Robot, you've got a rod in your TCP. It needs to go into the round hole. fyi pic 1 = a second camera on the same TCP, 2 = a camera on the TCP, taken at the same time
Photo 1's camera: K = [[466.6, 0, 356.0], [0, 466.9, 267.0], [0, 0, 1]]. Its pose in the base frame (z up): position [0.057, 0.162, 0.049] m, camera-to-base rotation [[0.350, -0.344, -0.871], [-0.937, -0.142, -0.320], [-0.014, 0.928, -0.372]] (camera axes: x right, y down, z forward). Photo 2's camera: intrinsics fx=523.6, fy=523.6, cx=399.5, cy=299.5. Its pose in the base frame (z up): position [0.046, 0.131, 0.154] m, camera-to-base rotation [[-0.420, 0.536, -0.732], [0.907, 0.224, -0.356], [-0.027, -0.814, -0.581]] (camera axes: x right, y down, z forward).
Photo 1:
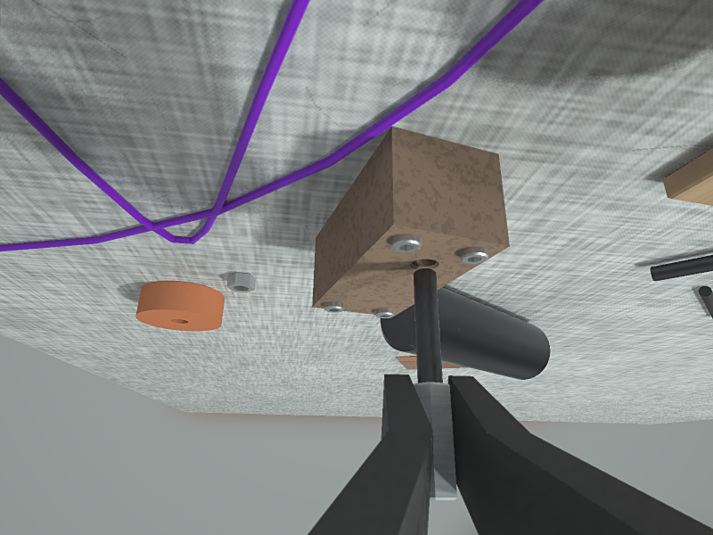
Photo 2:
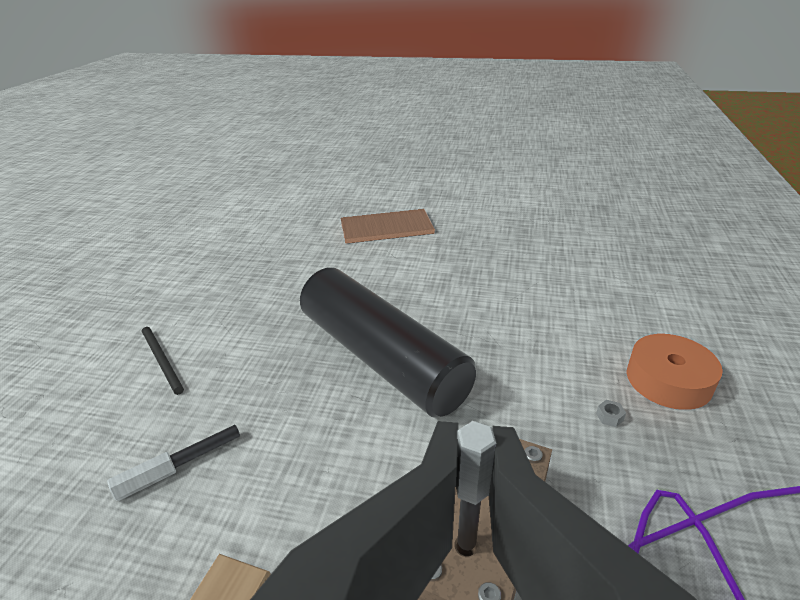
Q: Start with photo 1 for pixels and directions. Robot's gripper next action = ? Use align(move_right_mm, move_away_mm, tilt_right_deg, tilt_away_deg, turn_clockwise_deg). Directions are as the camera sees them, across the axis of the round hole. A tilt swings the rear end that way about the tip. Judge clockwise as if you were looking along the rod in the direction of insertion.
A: align(0.0, -0.1, 0, 2, 0)
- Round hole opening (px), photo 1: (424, 264)
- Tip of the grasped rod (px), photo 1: (424, 272)
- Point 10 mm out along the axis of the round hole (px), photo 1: (426, 304)
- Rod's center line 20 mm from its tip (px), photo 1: (428, 354)
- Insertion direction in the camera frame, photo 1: [0.01, -0.93, 0.37]
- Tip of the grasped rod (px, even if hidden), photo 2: (466, 541)
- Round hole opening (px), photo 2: (466, 545)
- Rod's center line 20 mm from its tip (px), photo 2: (470, 503)
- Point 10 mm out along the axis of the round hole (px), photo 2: (468, 526)
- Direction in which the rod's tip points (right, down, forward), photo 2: [0.03, 0.79, 0.61]
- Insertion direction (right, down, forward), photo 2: [0.03, 0.81, 0.58]
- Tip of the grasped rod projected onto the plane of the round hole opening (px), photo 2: (466, 545)
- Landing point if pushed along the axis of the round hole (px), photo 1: (424, 264)
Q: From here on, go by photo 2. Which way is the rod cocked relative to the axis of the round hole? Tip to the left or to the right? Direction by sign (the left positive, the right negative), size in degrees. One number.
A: 0.2
